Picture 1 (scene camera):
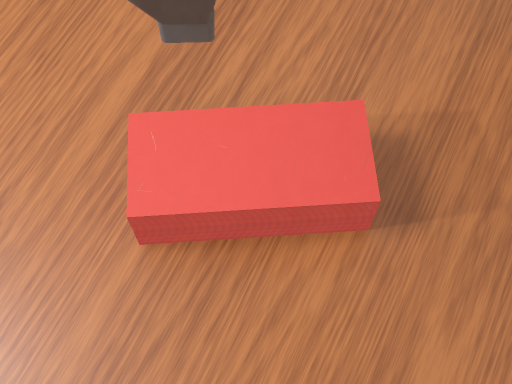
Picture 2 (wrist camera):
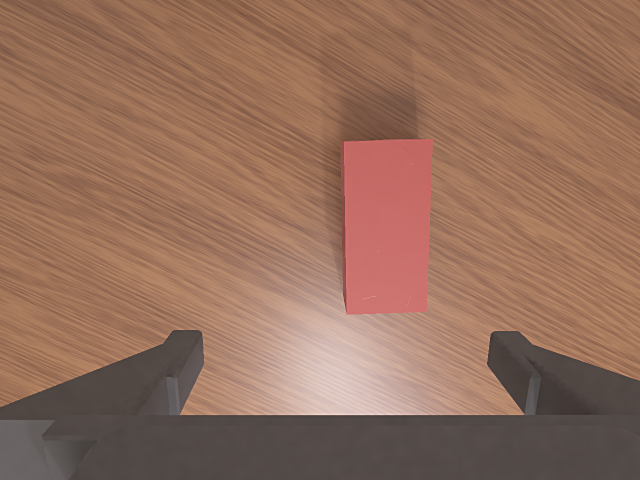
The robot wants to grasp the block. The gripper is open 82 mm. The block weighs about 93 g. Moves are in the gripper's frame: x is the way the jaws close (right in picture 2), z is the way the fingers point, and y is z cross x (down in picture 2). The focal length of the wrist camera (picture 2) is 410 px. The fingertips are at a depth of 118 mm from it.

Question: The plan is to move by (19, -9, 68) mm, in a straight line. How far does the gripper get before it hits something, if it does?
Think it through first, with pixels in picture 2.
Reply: Path of the gripper's tip: (346, 348) to (377, 254)
Height above the table: 120 mm to 53 mm
Nothing is in the way.
Answer: All the way
